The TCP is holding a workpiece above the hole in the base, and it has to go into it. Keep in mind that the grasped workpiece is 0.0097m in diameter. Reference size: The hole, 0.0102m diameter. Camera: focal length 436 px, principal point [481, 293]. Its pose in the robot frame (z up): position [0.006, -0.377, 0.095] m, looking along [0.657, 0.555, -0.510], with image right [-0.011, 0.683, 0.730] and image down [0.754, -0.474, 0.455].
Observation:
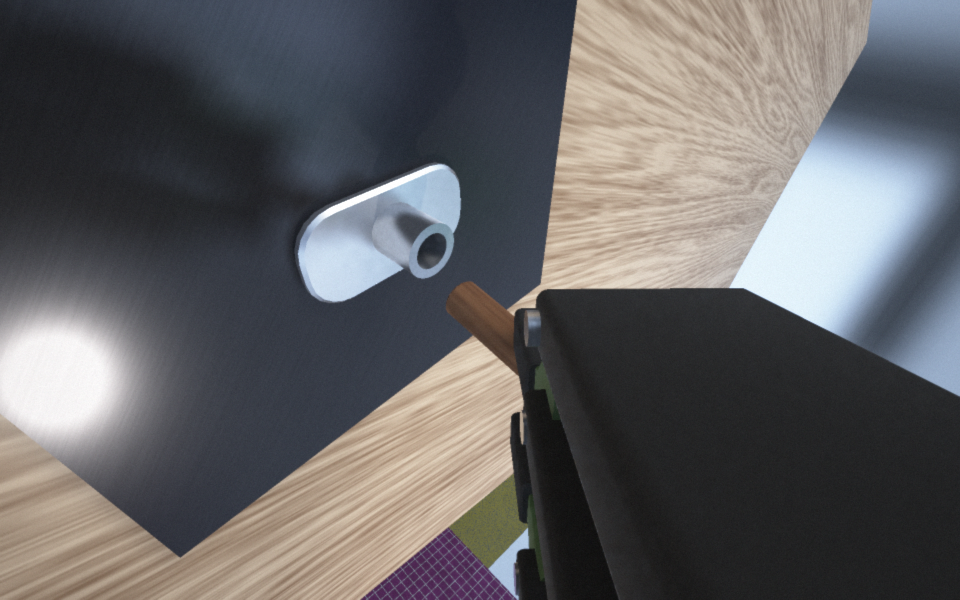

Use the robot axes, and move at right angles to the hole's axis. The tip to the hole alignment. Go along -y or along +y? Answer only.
+y
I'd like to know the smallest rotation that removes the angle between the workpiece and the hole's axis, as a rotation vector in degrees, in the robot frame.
[-4, -6, 0]
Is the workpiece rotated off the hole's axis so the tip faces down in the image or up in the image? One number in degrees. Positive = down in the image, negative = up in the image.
-6.7
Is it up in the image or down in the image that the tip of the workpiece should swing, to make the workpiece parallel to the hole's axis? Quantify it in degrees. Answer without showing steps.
6.7 deg down
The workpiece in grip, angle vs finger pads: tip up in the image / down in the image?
up
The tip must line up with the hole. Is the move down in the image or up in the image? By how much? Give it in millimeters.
6.0 mm up
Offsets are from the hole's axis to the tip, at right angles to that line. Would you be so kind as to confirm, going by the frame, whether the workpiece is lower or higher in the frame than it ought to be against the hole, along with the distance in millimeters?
Lower, 6.0 mm
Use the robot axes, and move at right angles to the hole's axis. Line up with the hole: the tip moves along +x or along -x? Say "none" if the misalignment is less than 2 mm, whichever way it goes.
-x
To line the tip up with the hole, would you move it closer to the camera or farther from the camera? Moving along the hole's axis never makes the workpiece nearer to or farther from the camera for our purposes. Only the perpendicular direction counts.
closer
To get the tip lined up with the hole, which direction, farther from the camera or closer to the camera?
closer
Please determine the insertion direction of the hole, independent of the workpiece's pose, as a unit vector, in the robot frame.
[0.00, 0.00, -1.00]
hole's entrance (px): [432, 251]
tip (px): [459, 296]
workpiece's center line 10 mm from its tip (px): [486, 319]
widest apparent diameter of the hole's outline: 39 px
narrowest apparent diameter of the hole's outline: 25 px
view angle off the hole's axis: 51.0 deg
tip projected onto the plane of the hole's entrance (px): [425, 274]
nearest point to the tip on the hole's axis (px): [466, 272]
